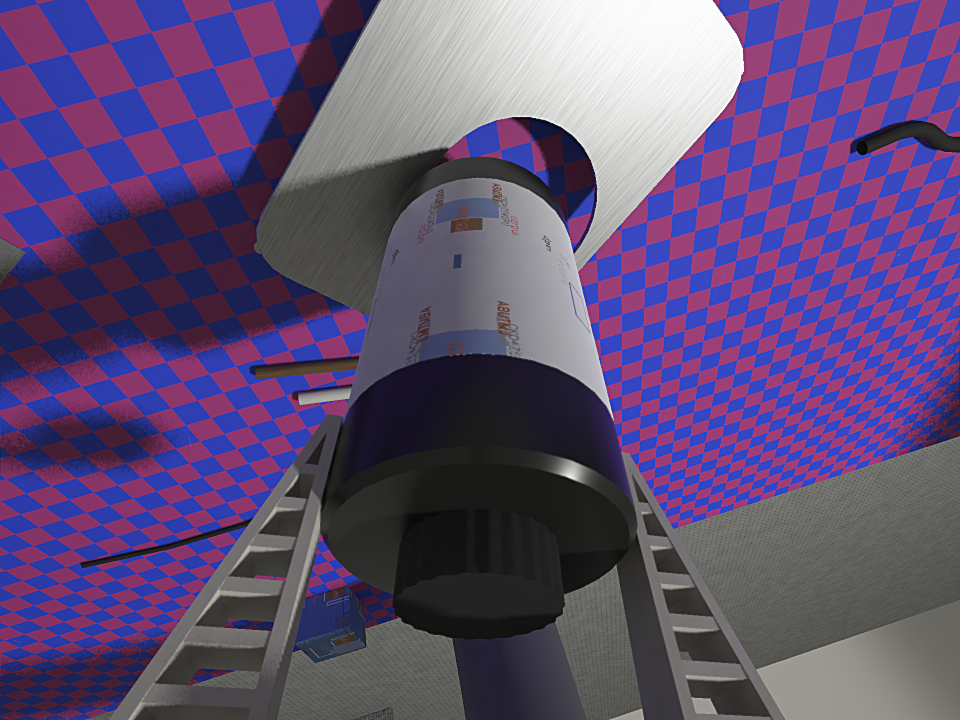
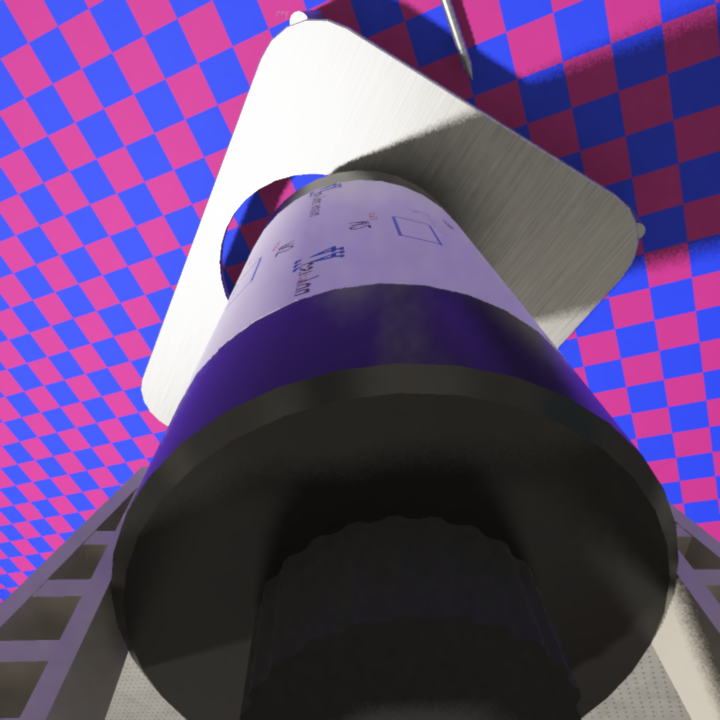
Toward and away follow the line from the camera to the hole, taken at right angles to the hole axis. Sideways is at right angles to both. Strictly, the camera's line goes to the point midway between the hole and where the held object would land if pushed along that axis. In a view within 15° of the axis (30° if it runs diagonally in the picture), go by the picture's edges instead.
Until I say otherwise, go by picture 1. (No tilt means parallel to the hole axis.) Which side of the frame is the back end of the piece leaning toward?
Left

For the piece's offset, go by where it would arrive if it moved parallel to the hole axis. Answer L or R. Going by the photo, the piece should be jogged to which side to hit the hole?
R

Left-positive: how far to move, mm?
-15.7 mm
